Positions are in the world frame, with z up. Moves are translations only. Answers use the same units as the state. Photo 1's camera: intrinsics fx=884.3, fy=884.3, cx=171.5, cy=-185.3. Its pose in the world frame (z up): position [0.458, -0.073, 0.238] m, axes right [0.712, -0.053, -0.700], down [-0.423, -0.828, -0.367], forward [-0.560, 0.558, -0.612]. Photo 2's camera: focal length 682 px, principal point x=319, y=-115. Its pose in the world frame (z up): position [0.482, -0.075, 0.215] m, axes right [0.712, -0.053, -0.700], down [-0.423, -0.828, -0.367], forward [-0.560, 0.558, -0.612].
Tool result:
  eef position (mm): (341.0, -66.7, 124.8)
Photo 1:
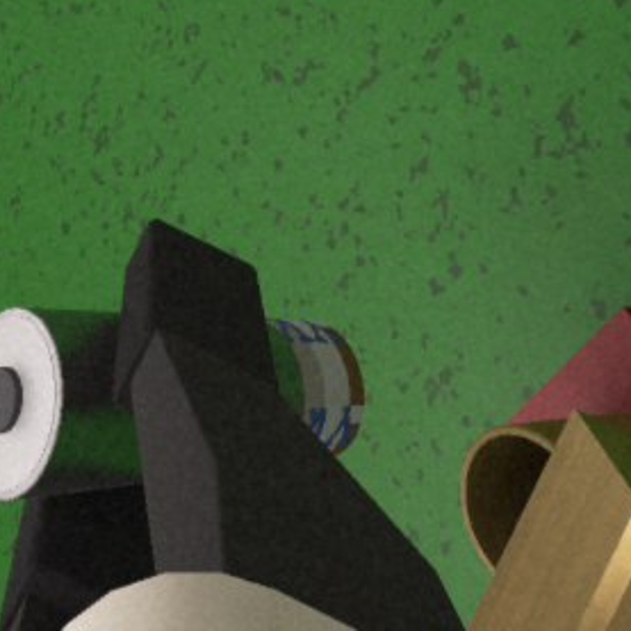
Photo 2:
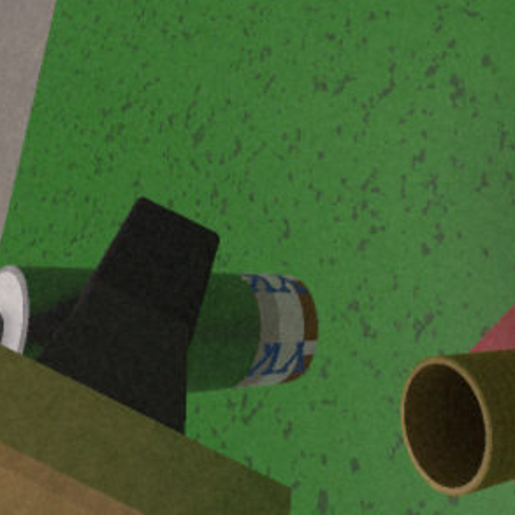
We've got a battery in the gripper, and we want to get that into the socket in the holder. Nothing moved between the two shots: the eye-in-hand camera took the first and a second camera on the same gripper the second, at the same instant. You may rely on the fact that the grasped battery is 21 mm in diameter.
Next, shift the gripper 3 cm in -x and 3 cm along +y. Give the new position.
(311.0, -36.7, 124.8)

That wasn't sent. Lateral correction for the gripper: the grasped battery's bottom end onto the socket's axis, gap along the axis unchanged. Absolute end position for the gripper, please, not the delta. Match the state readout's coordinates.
(361.5, -86.6, 124.8)
